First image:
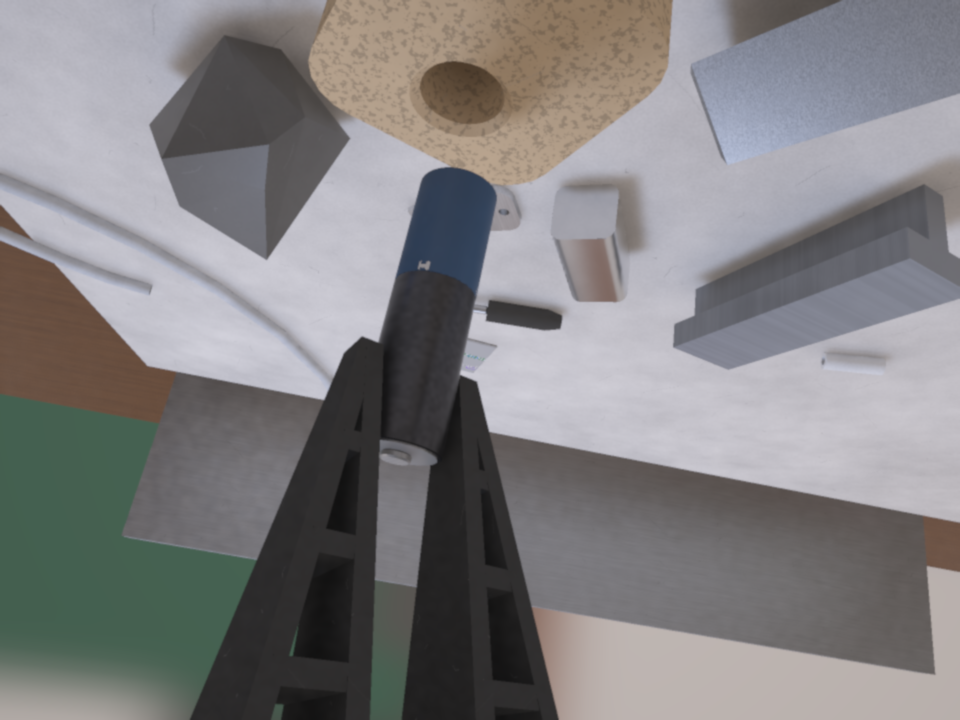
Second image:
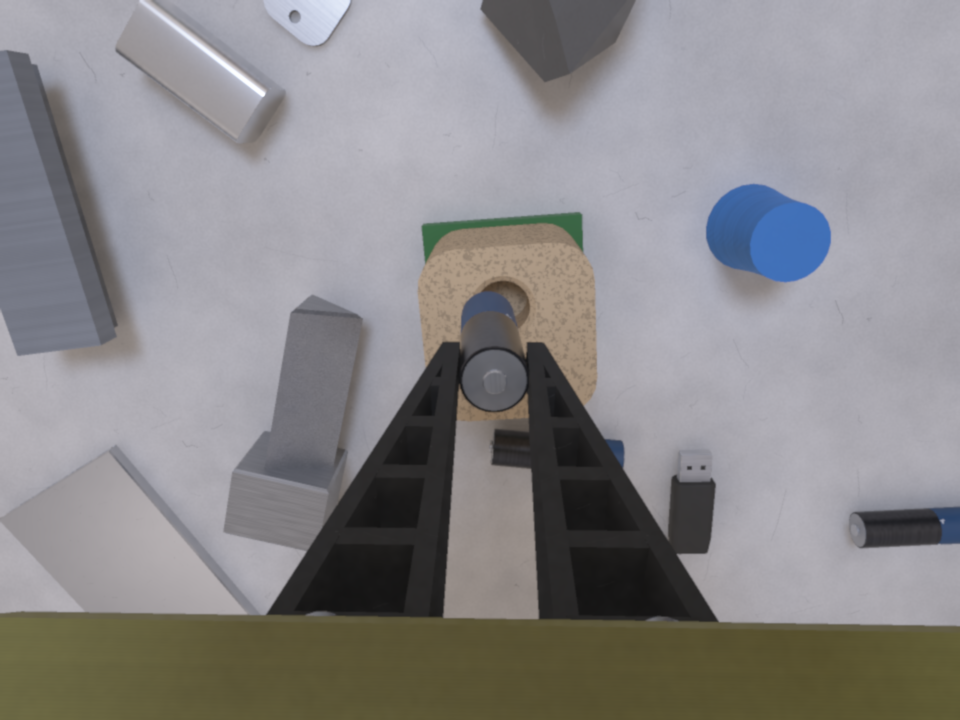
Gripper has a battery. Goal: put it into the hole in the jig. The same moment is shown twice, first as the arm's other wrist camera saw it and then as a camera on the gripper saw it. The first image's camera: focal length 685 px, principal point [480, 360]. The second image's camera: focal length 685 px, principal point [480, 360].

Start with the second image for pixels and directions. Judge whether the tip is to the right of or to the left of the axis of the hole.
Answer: Left
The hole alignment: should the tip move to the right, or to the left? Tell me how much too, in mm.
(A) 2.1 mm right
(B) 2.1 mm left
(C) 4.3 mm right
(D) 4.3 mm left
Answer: C
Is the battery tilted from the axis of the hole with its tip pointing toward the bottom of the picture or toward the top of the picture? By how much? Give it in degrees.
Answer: 0°
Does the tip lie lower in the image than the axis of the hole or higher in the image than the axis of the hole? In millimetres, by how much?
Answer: Higher, 1.9 mm
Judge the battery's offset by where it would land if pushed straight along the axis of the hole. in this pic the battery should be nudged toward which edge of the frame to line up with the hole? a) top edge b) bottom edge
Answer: b
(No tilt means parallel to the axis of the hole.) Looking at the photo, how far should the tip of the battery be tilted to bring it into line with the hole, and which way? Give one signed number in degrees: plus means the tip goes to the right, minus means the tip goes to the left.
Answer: 2°
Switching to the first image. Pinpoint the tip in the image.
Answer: [459, 191]
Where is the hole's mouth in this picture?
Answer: [460, 101]
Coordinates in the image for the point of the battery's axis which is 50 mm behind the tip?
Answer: [396, 453]
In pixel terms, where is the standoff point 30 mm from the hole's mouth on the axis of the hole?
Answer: [431, 239]
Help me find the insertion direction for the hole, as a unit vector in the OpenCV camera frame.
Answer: [0.15, -0.92, 0.36]
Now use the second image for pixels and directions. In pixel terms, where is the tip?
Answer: [487, 316]
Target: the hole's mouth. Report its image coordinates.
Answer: [502, 308]
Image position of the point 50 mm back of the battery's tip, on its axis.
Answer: [494, 380]
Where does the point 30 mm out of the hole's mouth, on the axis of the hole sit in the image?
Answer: [504, 337]
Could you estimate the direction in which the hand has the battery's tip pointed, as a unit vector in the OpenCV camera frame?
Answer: [-0.02, -0.32, 0.95]
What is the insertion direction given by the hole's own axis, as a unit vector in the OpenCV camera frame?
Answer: [0.02, -0.31, 0.95]
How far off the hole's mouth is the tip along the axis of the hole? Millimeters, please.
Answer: 16.8 mm
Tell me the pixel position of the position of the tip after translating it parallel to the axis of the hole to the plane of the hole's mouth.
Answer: [488, 302]
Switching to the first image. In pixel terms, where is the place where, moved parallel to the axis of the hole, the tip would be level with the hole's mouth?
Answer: [473, 118]
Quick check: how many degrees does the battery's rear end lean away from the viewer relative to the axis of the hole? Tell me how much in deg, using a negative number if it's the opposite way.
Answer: -1
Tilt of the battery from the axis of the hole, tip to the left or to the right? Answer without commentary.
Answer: Right
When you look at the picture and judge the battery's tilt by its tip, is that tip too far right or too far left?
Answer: The tip is too far right.
